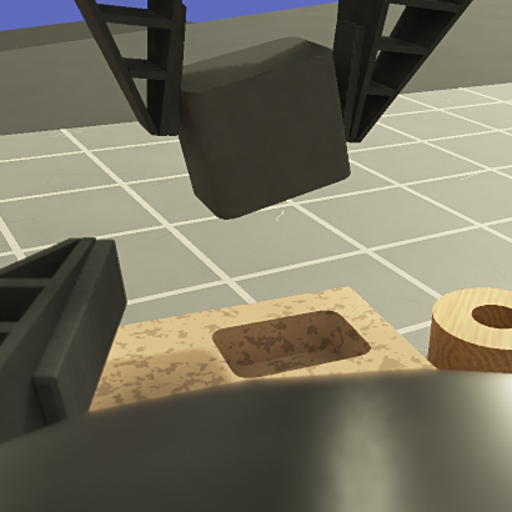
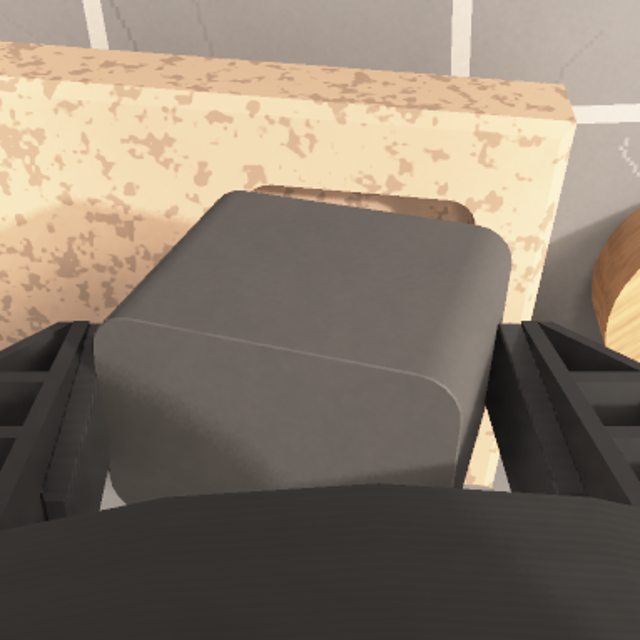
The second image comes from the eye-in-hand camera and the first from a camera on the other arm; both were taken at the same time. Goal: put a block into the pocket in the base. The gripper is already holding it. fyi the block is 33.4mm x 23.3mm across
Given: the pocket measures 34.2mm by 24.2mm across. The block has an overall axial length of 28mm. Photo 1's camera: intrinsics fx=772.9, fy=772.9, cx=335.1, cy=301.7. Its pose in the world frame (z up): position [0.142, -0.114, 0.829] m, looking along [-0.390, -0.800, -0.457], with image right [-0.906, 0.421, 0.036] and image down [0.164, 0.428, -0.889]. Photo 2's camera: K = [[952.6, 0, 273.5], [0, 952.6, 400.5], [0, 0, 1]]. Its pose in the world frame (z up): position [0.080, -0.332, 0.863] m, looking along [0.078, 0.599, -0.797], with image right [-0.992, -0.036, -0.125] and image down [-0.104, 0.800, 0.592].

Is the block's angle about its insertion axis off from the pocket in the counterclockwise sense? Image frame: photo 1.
Yes.

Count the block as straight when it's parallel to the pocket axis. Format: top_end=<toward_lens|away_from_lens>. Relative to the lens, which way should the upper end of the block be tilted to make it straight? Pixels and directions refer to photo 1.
top_end=away_from_lens

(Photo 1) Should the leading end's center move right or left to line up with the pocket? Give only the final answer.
Right

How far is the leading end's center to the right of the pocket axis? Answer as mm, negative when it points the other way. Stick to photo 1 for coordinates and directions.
-4.6

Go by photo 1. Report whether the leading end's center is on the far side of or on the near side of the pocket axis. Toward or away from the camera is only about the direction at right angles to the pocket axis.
Far side

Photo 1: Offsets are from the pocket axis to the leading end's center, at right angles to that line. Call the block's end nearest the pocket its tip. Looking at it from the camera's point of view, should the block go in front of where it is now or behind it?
front

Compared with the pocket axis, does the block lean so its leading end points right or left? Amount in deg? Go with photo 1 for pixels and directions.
Right, 11.2°
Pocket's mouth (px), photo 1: [290, 341]
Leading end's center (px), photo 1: [271, 183]
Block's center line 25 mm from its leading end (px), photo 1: [248, 77]
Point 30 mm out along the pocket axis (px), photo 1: [291, 224]
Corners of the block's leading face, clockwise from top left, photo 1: [189, 190], [313, 148], [357, 175], [222, 223]
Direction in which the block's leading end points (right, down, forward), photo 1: [0.15, 0.83, 0.53]
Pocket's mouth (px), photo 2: [352, 267]
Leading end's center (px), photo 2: [352, 302]
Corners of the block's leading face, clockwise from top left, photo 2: [210, 185], [517, 230], [486, 415], [217, 361]
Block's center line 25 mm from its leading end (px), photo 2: [279, 432]
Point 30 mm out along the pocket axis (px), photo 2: [338, 381]
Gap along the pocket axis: 34.9 mm
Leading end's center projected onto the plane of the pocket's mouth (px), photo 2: [366, 177]
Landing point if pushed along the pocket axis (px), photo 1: [271, 314]
